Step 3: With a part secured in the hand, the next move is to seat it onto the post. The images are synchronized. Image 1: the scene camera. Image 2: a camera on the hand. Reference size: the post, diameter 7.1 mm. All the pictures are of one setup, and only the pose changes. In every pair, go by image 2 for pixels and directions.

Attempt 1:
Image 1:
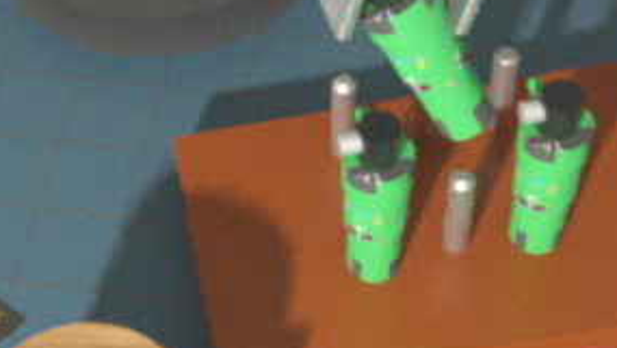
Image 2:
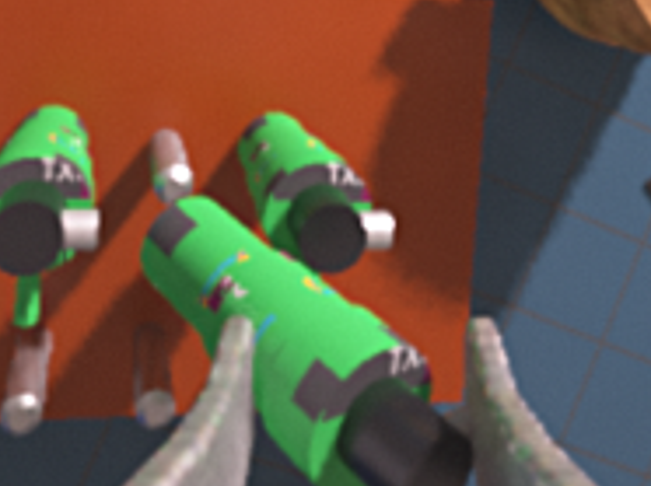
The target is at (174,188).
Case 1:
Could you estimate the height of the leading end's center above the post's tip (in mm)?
21.8

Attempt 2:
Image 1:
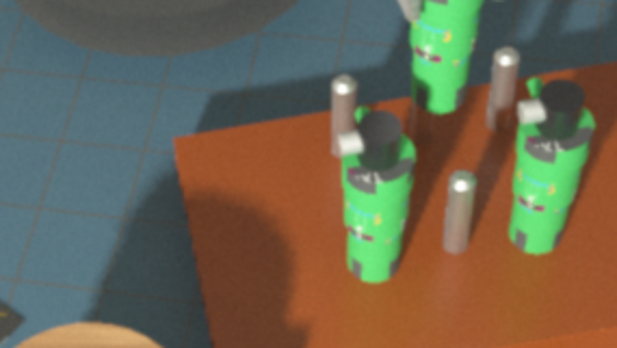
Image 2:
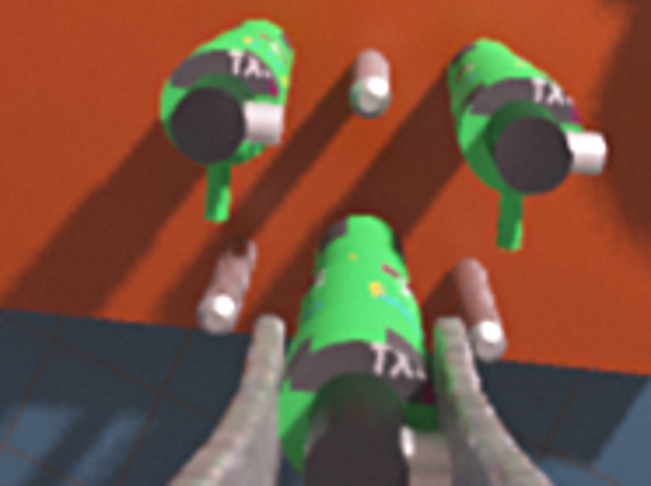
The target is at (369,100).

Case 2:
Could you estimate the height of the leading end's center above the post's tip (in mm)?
5.3

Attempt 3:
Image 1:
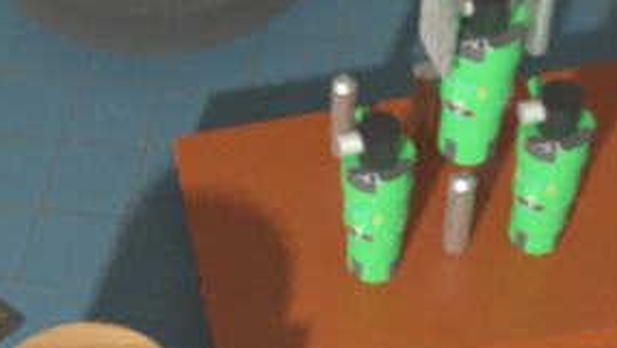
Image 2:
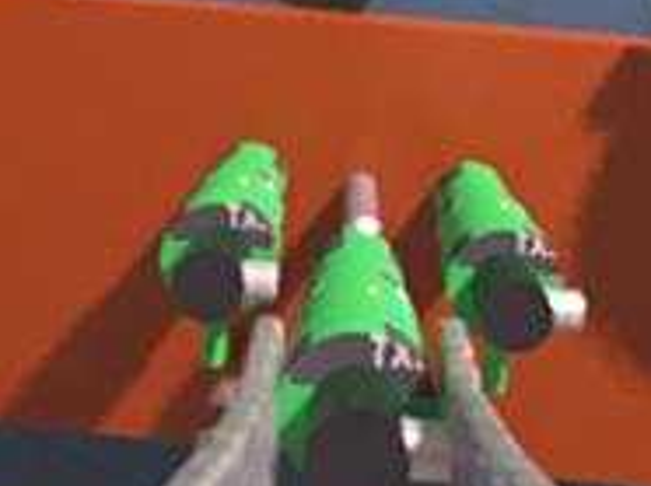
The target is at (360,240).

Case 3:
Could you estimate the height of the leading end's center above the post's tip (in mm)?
11.8

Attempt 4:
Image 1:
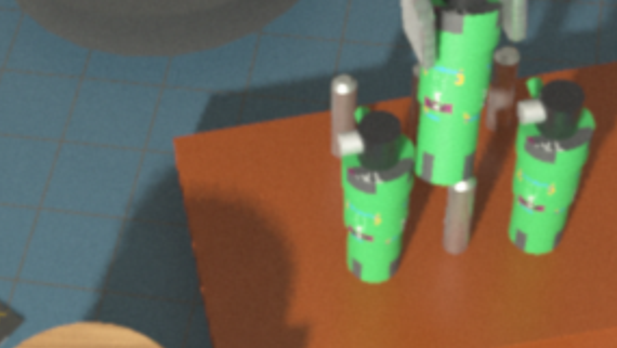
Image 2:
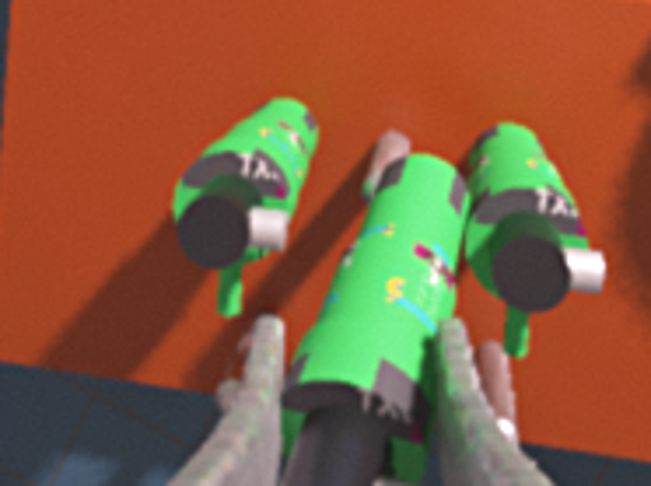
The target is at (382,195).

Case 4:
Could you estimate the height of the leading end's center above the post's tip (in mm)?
10.0

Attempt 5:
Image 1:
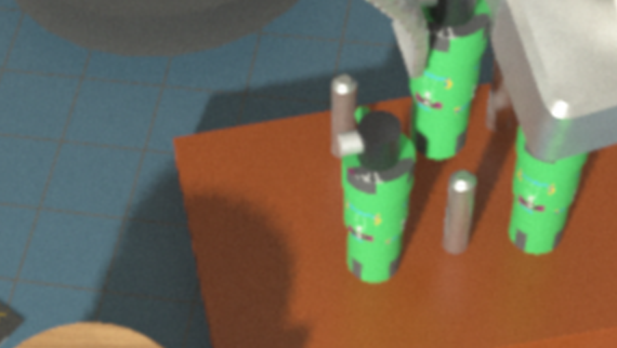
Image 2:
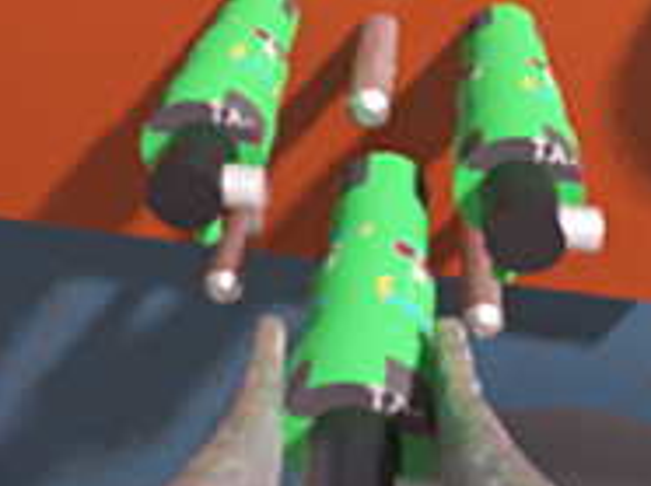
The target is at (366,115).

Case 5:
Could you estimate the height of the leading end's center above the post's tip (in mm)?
3.0
